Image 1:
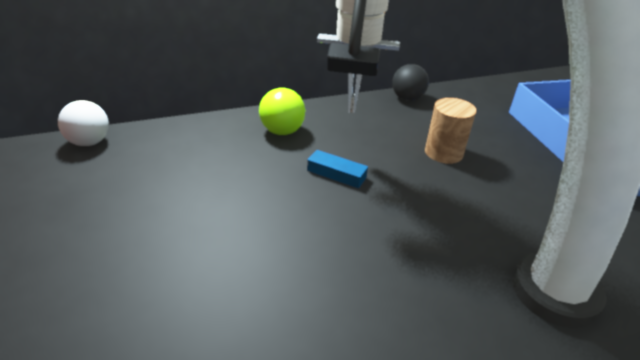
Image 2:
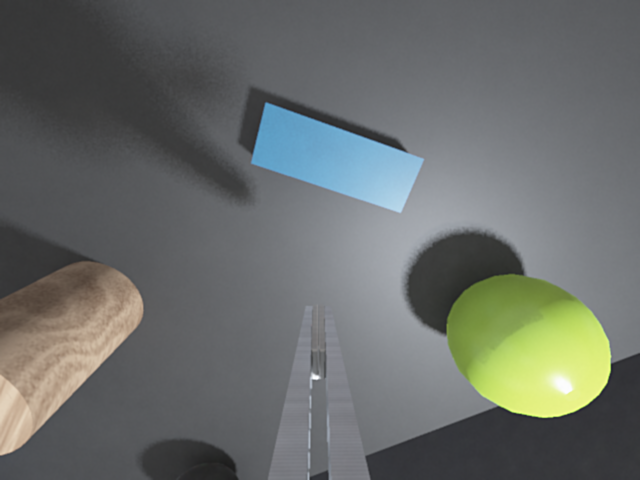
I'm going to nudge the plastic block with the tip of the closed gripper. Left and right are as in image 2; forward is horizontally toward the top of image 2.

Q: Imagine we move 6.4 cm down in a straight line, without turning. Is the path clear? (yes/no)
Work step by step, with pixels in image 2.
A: Path of the gripper's tip: [318, 316] to [318, 252]
Height above the table: 7.6 cm to 1.2 cm
Nothing is in the way.
Answer: yes
